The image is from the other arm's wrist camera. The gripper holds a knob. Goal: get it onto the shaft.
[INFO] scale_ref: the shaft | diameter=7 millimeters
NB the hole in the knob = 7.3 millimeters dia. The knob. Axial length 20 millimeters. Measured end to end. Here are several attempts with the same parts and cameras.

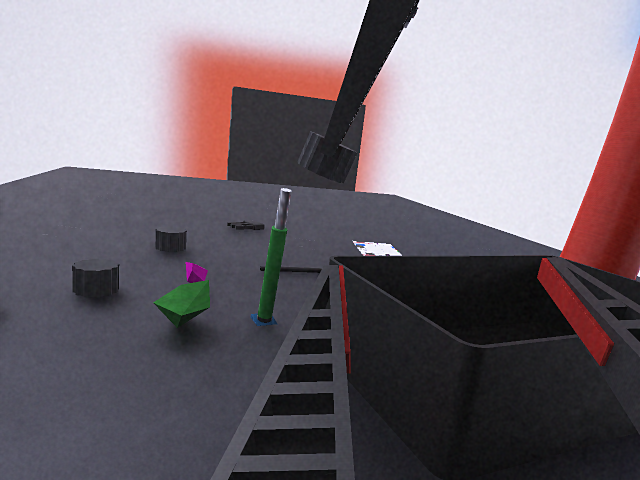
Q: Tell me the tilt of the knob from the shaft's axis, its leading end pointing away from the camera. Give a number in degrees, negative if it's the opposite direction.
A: -6

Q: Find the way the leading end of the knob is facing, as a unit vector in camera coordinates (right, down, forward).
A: [-0.40, 0.88, 0.26]

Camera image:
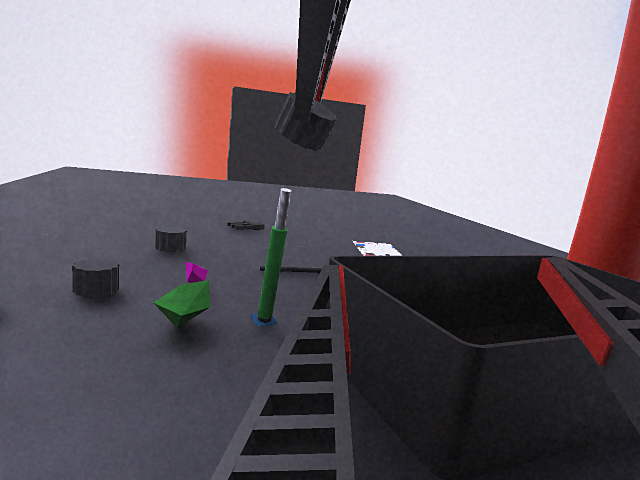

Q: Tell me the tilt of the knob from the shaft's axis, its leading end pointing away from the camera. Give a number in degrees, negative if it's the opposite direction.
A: 9

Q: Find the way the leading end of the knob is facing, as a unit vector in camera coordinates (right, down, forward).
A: [-0.45, 0.75, 0.48]

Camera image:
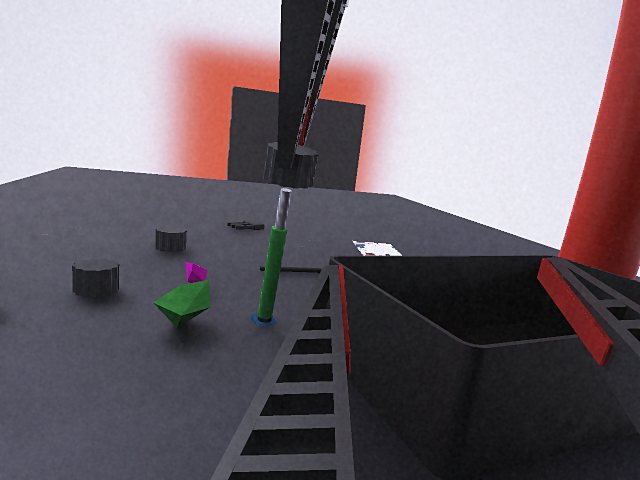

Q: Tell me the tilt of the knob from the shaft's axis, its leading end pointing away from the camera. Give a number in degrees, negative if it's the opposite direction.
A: 0

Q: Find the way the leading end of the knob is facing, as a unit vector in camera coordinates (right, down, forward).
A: [-0.19, 0.91, 0.38]

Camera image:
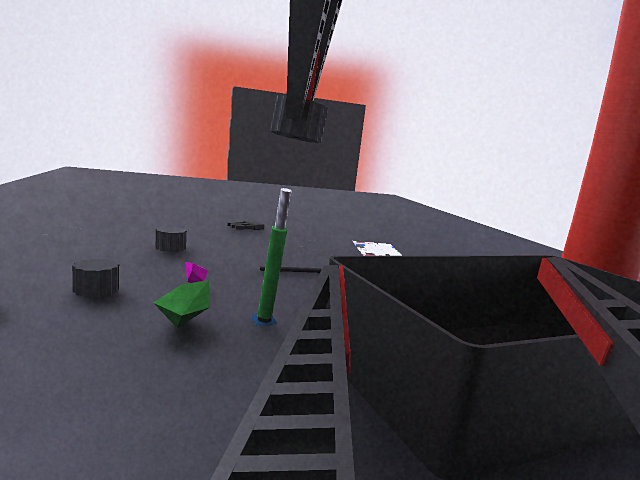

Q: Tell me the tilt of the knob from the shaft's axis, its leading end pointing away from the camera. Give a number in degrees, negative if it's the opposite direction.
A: -14

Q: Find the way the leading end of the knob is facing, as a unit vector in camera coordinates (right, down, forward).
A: [-0.21, 0.97, 0.13]

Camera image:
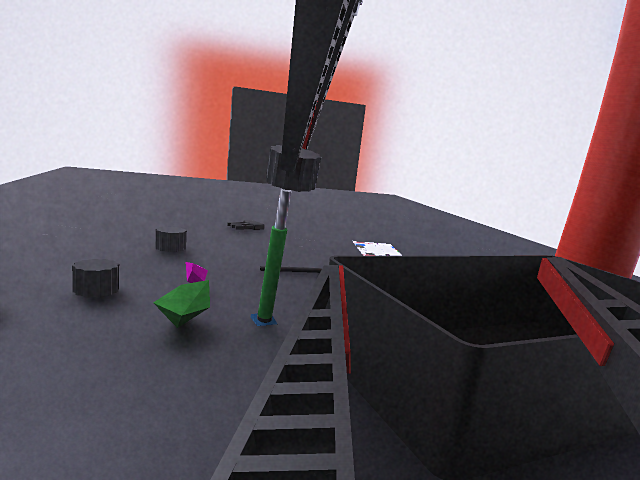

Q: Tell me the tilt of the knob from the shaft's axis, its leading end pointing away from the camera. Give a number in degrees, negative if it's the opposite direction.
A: 0

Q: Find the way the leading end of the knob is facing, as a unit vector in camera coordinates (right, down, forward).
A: [-0.19, 0.91, 0.38]

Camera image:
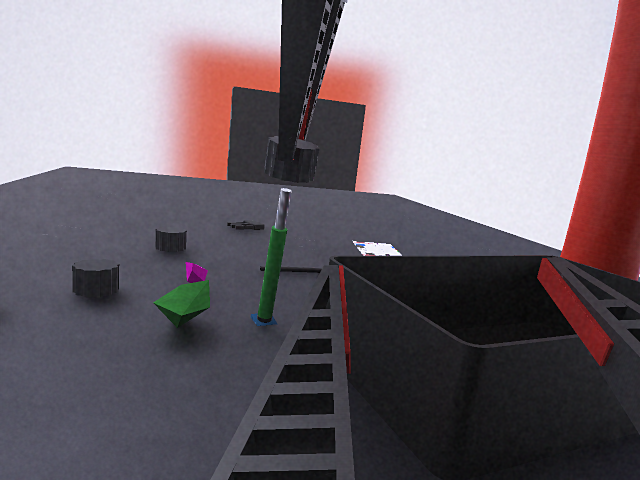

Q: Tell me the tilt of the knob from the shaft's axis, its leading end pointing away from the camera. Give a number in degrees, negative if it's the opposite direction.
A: 0

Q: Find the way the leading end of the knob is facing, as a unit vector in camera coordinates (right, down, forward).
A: [-0.19, 0.91, 0.38]

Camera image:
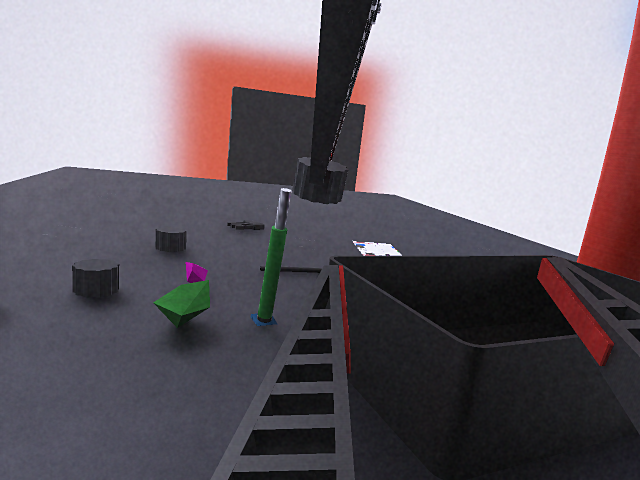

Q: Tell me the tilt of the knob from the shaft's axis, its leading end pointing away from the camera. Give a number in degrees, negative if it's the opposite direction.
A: 0

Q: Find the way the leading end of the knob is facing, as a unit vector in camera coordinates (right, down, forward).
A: [-0.19, 0.91, 0.38]

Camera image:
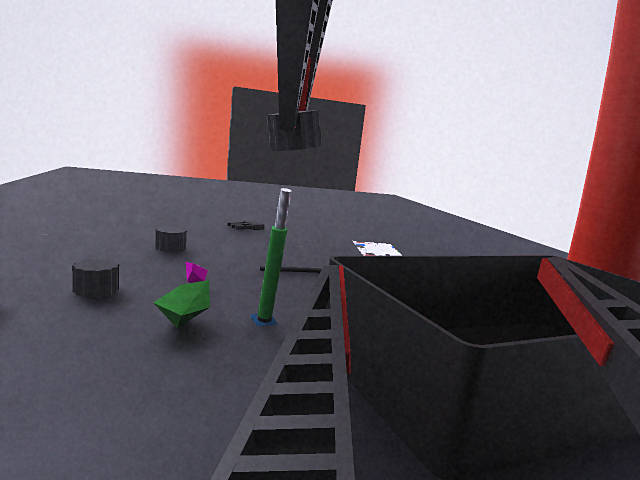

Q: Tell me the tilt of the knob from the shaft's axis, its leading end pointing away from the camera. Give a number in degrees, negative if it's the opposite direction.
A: -5

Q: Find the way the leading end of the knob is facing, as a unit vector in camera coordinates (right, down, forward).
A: [0.09, 0.94, 0.31]
